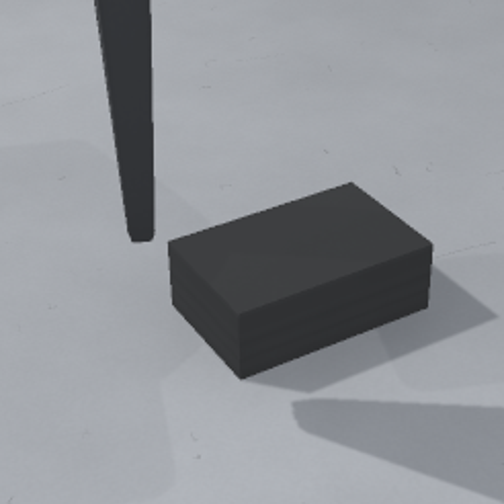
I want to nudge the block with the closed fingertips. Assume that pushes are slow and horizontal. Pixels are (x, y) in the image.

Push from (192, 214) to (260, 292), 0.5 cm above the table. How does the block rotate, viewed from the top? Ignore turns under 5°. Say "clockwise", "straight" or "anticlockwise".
anticlockwise
